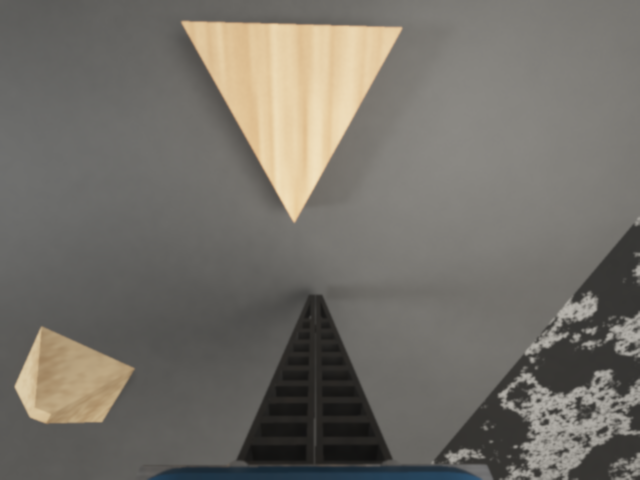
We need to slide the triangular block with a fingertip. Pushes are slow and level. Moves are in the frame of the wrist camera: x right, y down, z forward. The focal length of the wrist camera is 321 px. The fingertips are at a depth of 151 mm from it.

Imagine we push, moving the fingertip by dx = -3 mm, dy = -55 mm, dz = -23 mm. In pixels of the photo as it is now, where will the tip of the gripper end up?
[307, 174]

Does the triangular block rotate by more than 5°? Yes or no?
Yes
